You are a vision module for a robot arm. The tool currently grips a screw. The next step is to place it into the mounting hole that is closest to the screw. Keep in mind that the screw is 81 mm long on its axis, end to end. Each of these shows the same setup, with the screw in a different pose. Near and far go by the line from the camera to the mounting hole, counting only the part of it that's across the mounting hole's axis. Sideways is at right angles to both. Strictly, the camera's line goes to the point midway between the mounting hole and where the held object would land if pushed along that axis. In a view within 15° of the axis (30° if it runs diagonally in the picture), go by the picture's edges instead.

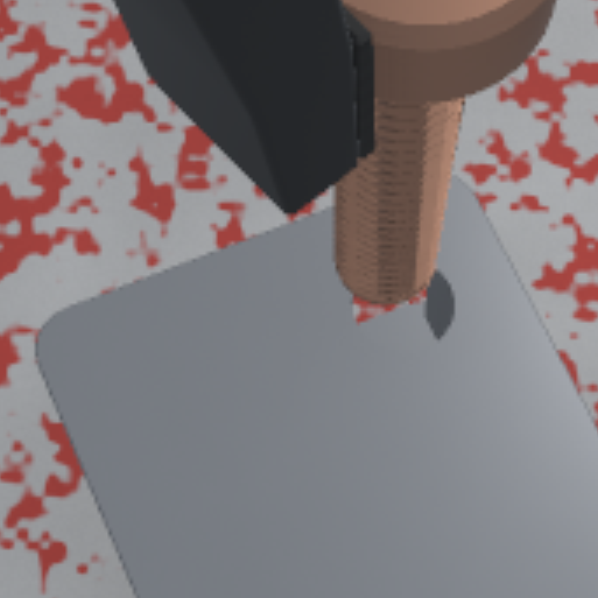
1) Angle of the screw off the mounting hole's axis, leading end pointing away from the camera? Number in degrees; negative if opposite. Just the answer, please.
3
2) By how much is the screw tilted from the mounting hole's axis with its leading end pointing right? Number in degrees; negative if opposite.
-1
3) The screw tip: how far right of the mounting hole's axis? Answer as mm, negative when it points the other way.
-3.5
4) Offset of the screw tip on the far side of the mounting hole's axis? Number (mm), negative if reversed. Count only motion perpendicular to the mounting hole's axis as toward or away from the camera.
2.5
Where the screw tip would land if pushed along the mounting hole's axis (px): (383, 288)

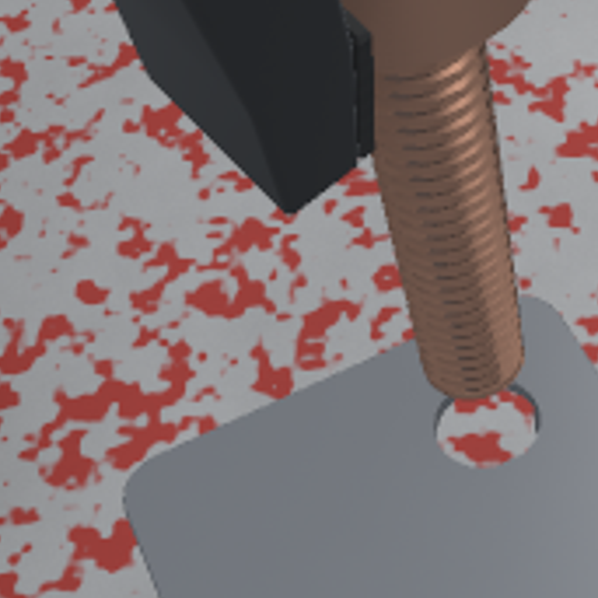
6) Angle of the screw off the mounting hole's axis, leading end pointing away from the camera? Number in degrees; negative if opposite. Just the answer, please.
0
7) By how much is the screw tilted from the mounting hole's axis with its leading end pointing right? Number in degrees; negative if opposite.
0
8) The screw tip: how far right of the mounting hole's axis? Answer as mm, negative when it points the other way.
-0.4
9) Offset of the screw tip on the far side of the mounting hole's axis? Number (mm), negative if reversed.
4.5
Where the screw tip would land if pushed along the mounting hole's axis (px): (480, 398)

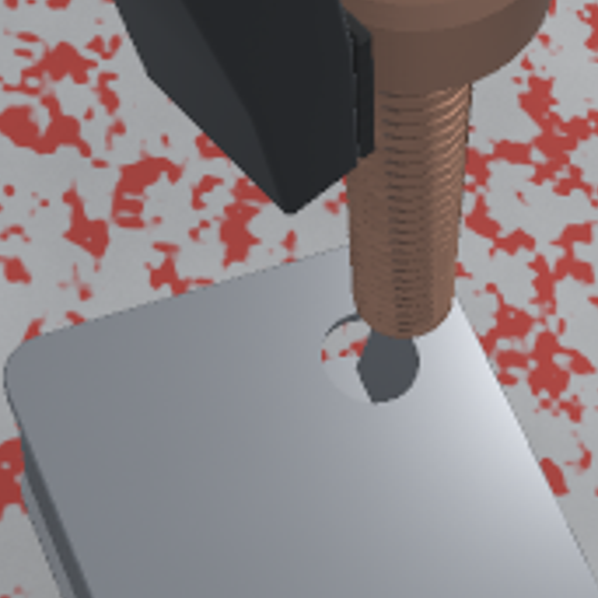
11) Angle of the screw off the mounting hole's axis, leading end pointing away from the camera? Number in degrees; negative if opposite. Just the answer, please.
5
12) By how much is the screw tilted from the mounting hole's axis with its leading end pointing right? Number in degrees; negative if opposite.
11
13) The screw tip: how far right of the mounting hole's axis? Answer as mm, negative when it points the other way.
0.8
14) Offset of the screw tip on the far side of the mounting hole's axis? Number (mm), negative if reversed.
1.6
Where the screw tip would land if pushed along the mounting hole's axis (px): (378, 351)

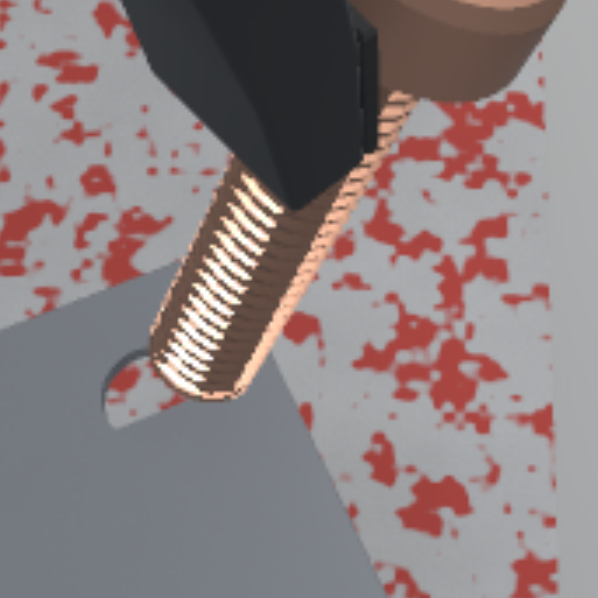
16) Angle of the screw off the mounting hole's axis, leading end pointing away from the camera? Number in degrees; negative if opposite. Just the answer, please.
0
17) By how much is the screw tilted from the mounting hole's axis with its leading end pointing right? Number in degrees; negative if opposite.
-26
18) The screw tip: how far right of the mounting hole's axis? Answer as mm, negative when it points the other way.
8.1
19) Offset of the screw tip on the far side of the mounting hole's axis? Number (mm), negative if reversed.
-5.4
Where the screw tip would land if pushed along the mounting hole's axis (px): (215, 406)

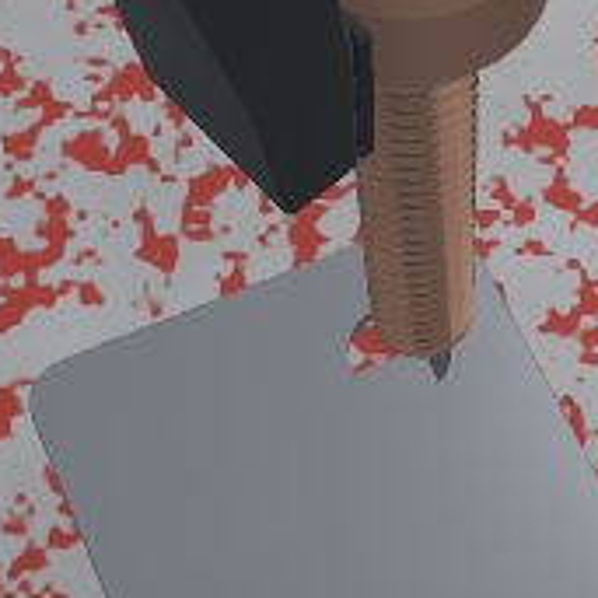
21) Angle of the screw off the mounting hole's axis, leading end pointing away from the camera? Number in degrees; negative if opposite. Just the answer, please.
-3
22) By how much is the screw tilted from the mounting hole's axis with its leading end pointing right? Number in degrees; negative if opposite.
3
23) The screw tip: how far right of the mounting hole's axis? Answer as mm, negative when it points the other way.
3.3
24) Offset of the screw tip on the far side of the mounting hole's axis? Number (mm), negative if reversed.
1.4
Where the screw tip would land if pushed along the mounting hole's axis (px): (420, 344)
